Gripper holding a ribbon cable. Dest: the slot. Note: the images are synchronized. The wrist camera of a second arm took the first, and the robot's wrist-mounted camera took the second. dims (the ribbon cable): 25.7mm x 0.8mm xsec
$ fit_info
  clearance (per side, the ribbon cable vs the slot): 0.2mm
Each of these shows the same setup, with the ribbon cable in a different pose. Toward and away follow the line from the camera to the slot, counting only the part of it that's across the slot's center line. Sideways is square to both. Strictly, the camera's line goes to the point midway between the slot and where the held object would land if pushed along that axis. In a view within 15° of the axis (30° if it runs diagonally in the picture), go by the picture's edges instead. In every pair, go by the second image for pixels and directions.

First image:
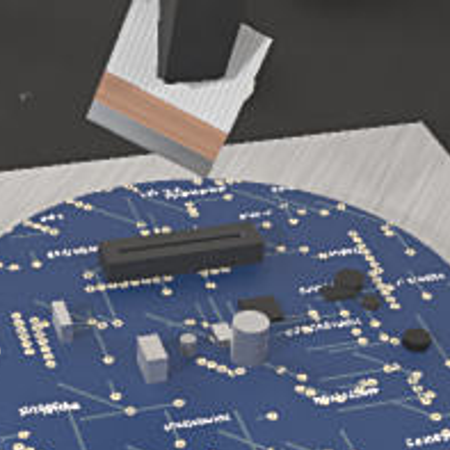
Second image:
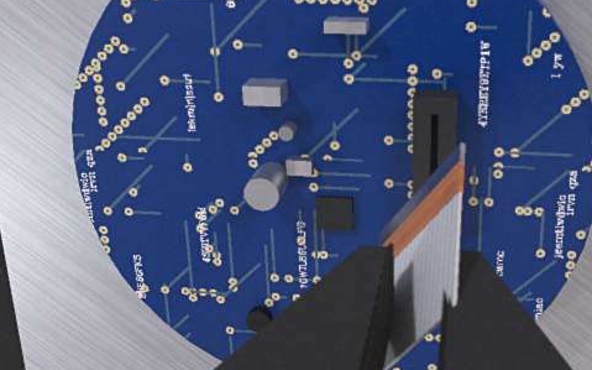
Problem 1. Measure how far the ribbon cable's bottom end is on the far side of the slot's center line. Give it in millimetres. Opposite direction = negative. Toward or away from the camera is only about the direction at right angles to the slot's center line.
-7.9
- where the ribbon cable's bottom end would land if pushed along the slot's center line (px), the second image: (430, 140)

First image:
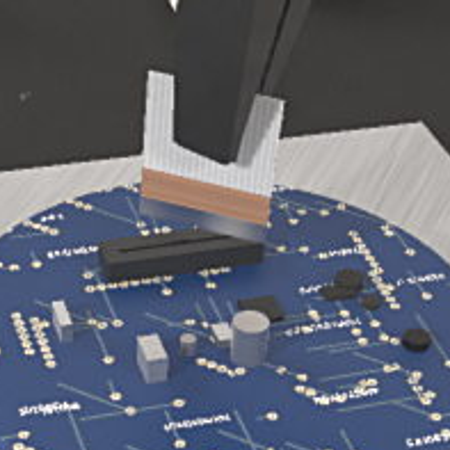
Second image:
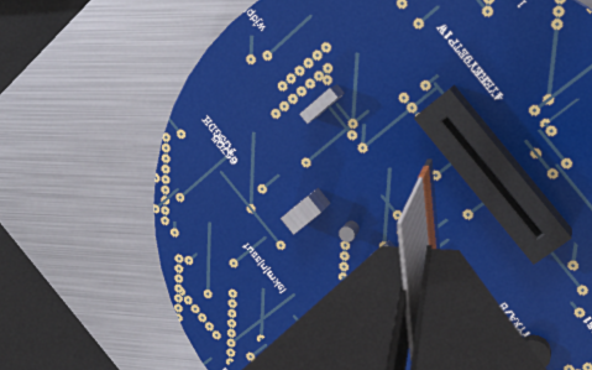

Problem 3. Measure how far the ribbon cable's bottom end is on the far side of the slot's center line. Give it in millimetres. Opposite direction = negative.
9.8
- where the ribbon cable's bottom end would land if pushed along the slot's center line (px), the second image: (446, 214)

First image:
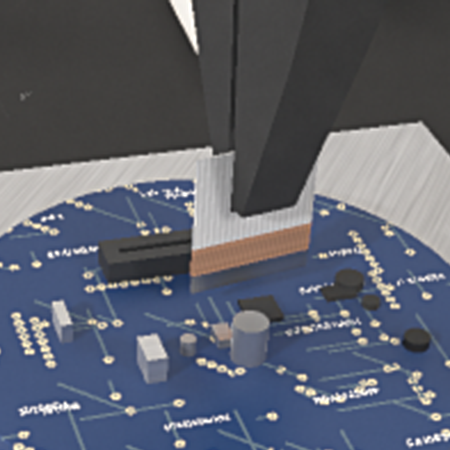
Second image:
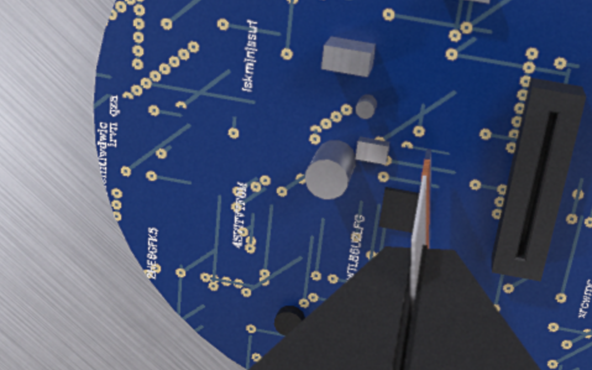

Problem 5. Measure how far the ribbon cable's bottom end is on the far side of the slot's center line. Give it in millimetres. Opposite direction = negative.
5.9
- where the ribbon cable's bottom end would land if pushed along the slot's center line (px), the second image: (428, 220)

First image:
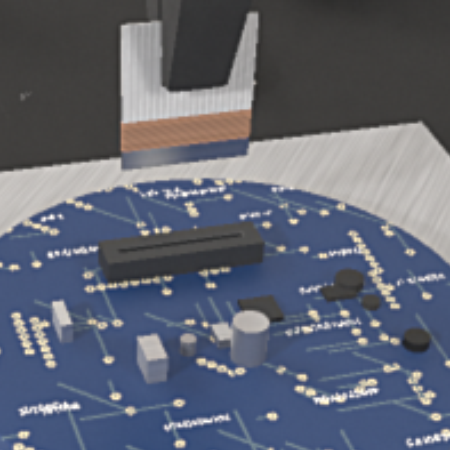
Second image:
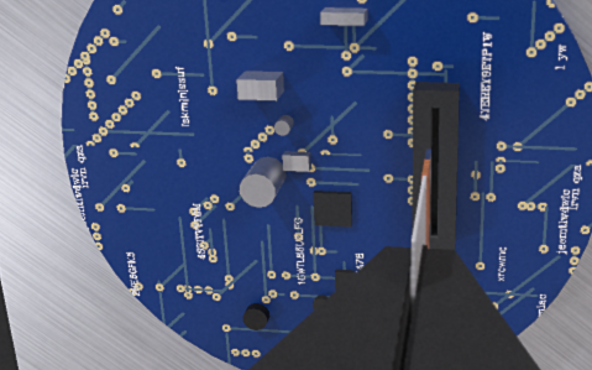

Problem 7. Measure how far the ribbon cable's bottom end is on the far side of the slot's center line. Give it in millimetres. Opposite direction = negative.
0.0
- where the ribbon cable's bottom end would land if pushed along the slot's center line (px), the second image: (434, 174)
